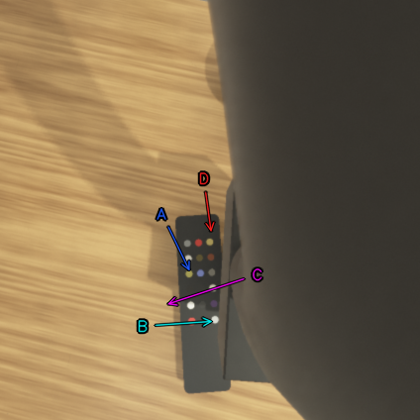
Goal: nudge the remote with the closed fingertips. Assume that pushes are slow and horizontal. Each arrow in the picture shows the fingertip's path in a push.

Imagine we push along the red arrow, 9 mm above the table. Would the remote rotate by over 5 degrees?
No.
